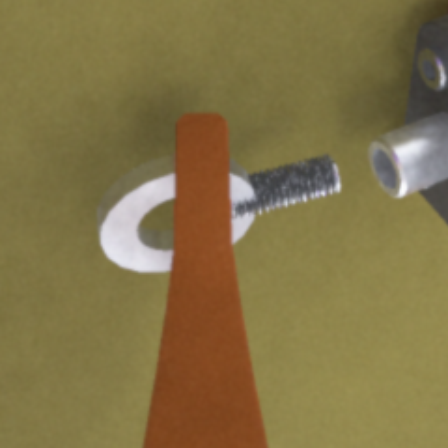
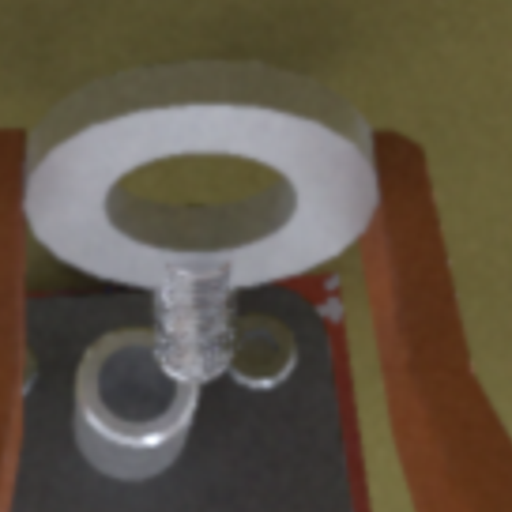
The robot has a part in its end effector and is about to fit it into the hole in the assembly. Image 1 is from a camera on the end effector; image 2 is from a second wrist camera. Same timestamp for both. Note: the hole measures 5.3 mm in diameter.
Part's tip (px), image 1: (333, 173)
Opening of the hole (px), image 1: (384, 168)
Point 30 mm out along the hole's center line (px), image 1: (164, 256)
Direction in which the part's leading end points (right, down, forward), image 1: [0.96, -0.21, 0.16]
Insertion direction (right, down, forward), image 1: [0.90, -0.28, 0.32]
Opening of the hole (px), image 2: (137, 383)
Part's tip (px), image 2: (193, 347)
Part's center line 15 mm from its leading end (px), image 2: (198, 223)
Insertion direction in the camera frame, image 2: [-0.01, 0.43, 0.90]
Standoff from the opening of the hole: 7.7 mm
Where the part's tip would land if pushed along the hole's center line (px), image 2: (184, 382)
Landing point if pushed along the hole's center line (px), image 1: (387, 151)

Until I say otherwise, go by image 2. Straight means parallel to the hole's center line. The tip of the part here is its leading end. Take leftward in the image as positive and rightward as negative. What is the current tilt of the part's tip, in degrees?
-5°

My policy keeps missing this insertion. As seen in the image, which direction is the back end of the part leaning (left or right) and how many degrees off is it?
Left, 5 degrees

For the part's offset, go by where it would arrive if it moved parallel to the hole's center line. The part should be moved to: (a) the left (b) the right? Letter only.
a

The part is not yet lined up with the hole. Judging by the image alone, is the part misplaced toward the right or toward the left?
Toward the right

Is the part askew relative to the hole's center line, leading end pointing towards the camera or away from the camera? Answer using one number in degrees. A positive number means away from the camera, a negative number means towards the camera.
-9

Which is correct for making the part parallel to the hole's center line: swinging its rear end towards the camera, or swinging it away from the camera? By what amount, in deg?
9° towards

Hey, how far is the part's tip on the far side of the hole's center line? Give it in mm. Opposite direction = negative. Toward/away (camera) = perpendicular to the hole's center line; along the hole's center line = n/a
0.8

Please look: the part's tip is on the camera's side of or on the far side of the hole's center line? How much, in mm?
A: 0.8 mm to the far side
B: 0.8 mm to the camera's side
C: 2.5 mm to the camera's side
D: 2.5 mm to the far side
A
